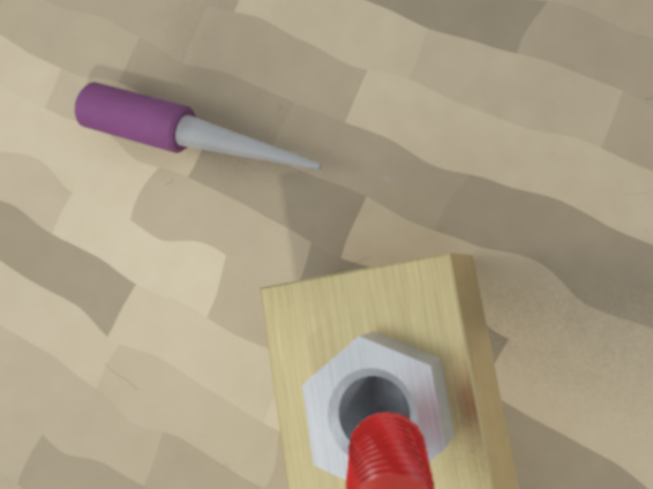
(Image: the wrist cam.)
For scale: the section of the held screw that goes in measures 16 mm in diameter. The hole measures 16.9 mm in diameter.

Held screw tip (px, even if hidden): [386, 449]
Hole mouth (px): [371, 415]
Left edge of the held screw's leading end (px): [350, 451]
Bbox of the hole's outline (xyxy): [336, 377, 408, 455]
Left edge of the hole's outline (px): [336, 414]
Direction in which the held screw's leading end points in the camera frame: [-0.01, 0.00, 1.00]
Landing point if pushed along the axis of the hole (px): [405, 431]

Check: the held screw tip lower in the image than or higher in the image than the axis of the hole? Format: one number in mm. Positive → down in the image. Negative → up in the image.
3.0

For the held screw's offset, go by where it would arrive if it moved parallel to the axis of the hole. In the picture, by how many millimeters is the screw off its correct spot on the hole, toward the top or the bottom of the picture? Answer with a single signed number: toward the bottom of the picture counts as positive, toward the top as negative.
+3.0 mm

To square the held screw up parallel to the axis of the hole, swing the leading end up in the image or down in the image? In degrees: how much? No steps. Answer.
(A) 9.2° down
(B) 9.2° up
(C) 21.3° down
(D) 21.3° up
A

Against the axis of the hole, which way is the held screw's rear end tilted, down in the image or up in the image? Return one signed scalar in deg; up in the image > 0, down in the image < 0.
-9.2

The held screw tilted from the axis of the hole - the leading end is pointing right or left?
Left

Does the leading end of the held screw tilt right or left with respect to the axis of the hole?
Left
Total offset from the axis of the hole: 8.2 mm
